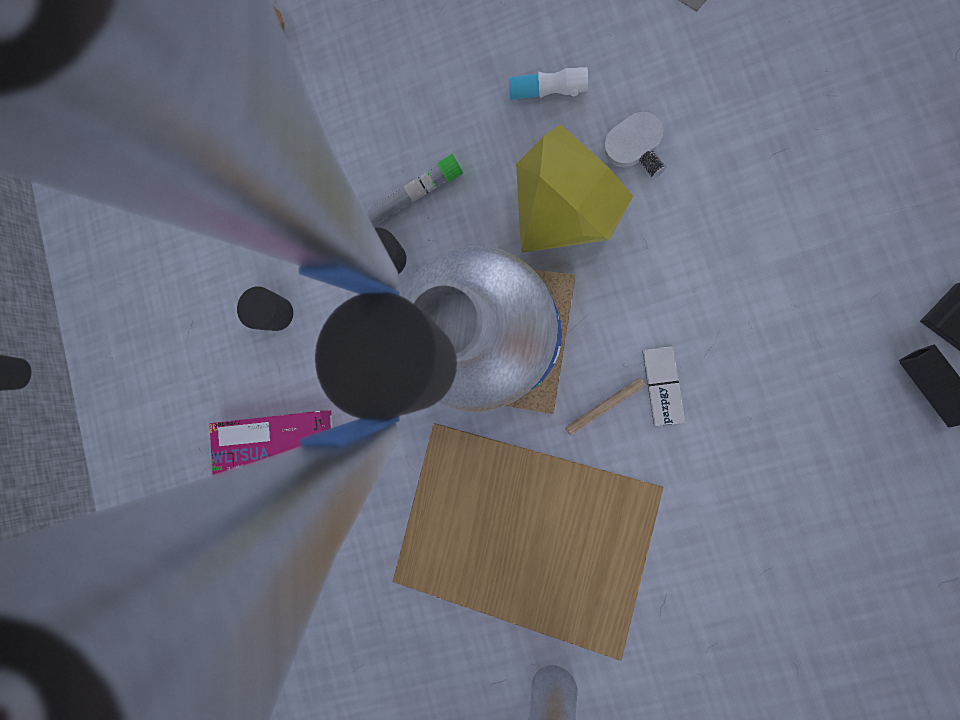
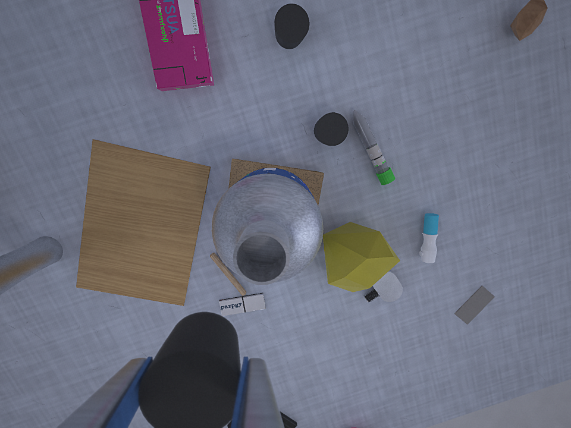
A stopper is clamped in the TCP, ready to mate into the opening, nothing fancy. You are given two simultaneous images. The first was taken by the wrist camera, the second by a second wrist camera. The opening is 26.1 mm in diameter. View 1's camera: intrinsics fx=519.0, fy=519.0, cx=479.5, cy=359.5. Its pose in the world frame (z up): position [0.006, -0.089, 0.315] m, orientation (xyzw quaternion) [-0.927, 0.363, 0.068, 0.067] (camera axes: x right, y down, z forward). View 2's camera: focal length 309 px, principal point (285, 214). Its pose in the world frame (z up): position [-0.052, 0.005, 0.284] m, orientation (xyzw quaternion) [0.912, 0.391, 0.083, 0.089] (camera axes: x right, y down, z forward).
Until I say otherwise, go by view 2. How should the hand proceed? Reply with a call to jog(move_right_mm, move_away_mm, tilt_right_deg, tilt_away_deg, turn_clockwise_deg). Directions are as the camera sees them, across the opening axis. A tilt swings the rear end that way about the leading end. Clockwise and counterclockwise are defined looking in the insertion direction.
jog(11.9, -12.3, -5, 3, 0)
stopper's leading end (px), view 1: (412, 365)
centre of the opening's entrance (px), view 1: (442, 321)
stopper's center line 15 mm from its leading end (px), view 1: (390, 359)
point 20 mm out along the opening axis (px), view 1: (427, 317)
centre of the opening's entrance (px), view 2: (261, 258)
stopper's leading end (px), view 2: (204, 342)
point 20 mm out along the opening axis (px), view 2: (258, 274)
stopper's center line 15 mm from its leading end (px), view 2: (196, 373)
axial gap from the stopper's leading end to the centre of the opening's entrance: 59.2 mm
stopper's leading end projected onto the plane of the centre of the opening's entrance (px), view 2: (233, 273)
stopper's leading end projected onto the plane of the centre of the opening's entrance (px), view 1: (464, 362)
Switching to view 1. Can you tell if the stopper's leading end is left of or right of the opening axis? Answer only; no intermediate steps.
right
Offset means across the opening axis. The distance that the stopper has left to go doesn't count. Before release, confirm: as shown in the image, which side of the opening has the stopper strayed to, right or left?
Right
